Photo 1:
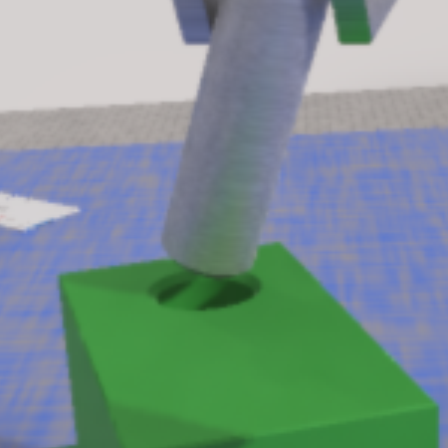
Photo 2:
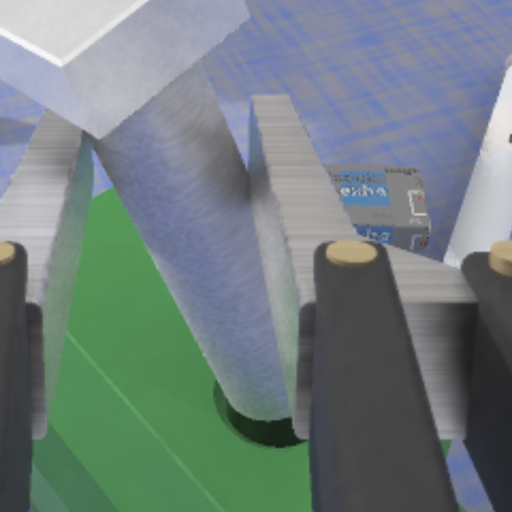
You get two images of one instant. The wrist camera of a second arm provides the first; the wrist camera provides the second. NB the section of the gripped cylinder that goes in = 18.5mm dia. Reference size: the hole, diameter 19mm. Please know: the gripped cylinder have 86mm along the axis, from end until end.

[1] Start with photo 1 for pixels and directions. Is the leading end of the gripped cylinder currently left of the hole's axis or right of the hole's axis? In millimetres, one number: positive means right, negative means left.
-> 0.6
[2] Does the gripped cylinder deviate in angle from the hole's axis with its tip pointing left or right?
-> left
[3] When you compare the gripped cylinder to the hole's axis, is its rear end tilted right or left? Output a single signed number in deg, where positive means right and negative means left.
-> 17
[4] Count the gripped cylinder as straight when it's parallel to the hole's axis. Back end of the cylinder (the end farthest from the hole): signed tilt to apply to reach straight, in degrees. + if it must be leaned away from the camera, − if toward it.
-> 10°
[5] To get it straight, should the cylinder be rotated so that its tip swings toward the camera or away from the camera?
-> Toward the camera
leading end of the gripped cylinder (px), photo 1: (205, 258)
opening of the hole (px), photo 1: (204, 288)
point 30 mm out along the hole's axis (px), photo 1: (193, 138)
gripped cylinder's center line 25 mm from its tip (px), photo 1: (236, 142)
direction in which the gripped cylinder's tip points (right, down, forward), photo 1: [-0.21, 0.86, 0.47]
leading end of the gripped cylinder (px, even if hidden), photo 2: (278, 379)
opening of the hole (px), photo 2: (276, 394)
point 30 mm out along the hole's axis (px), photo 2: (287, 282)
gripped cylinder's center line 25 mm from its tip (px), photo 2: (234, 287)
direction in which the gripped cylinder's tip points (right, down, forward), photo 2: [0.34, 0.75, 0.57]
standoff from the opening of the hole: 5.8 mm
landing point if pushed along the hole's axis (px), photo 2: (276, 399)
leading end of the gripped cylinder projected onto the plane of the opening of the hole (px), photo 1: (207, 286)
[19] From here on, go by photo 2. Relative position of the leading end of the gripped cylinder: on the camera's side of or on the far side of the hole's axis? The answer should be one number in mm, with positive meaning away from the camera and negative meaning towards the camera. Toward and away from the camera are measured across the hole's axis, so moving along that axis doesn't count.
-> -1.1
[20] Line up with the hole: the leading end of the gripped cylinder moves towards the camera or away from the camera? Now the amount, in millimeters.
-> 1.1 mm away
